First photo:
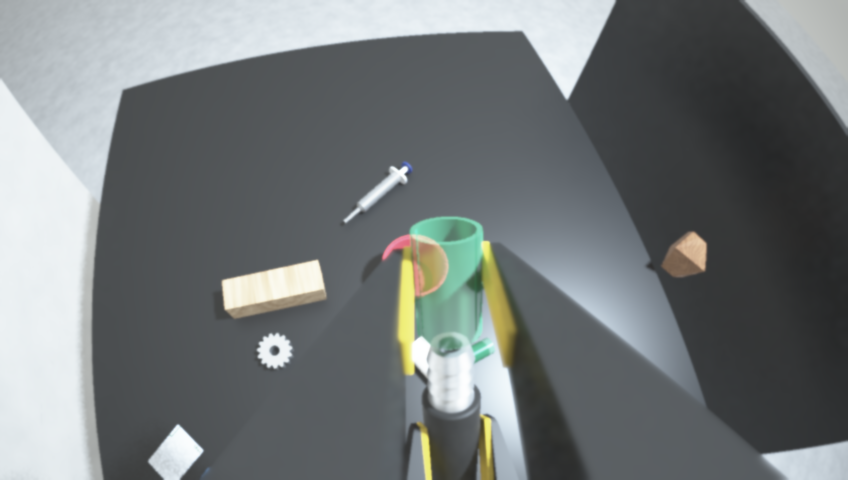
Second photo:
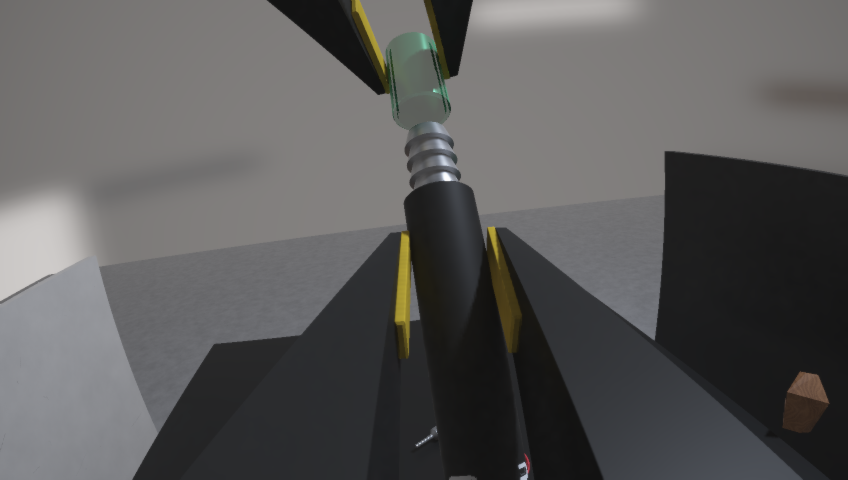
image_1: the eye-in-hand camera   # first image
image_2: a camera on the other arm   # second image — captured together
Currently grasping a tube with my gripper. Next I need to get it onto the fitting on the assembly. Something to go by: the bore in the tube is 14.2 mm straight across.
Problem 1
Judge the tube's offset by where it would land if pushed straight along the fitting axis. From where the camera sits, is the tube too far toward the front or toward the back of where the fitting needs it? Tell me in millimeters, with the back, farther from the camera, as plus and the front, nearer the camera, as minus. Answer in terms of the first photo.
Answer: -1.7 mm
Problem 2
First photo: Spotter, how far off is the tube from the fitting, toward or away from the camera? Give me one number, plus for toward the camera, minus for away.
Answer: +1.7 mm
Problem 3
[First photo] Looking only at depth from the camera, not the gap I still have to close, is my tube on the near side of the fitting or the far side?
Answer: It's on the near side.
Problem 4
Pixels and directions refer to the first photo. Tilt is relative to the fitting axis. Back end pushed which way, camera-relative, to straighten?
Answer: Toward the camera.
